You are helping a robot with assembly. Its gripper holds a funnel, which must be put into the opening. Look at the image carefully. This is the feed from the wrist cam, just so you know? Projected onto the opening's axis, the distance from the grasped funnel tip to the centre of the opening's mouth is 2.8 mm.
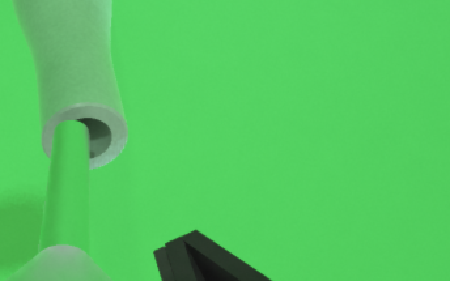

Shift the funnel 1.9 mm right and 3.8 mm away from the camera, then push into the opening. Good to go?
No. Tilt the funnel's tail end 7° right and 2° toward the camera, pivoting on its tip. Then make that move, and push it straight in.
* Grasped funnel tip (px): [71, 133]
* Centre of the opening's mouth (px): [85, 139]
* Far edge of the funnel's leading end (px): [73, 146]
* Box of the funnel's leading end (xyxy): [53, 120, 89, 146]
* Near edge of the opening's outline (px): [82, 118]
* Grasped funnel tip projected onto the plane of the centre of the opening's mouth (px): [69, 121]
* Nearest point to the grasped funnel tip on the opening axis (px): [86, 151]
